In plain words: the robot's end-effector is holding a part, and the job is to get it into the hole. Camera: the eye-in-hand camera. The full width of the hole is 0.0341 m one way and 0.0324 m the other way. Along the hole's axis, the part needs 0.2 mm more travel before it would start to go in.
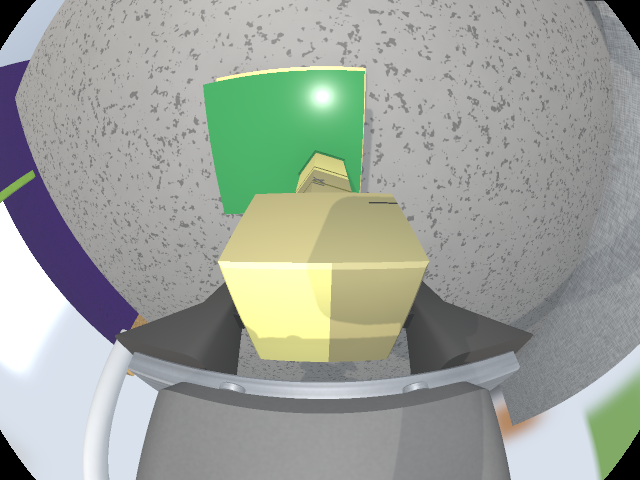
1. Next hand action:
It's lined up and straight, so guide it straight in.
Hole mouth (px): (323, 174)
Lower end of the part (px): (323, 174)
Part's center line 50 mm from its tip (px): (323, 205)
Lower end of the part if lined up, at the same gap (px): (323, 174)
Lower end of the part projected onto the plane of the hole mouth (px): (323, 174)
